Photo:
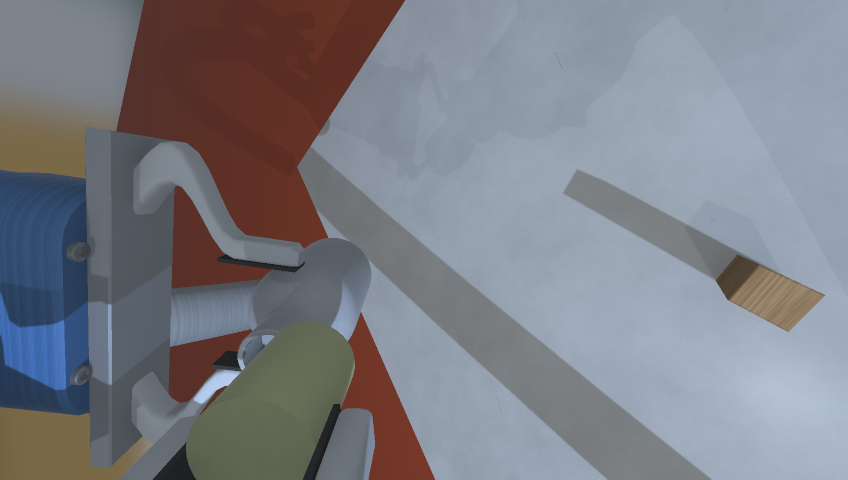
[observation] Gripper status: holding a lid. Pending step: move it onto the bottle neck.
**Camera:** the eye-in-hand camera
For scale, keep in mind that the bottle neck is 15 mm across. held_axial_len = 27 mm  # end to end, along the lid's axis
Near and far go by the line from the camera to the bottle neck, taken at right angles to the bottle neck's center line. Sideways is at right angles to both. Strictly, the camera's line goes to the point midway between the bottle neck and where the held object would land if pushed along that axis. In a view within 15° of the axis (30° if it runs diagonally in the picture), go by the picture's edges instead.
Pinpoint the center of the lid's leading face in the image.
(311, 361)
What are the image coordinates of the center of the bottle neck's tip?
(268, 358)
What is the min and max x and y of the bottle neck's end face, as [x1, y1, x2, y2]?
[236, 329, 300, 386]
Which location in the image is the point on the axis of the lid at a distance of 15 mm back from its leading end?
(284, 405)
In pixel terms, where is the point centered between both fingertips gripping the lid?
(281, 425)
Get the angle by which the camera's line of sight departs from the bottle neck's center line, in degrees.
36
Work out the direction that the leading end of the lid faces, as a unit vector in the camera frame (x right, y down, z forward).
[0.01, -0.20, 0.98]
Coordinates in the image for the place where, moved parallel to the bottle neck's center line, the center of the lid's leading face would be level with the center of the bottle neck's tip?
(314, 355)
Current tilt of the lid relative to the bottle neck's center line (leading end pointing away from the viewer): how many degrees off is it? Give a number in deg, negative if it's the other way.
-3
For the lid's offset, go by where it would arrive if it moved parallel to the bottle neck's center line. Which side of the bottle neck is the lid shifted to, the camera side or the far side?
The camera side, 6.6 mm.
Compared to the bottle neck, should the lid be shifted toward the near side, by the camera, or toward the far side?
Toward the far side, 6.6 mm.
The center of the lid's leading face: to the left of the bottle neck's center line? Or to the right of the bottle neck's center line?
right
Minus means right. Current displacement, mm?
-8.8 mm
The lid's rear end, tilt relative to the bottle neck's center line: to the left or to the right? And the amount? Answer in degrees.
2° left
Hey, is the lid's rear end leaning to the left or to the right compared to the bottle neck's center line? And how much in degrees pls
2° left
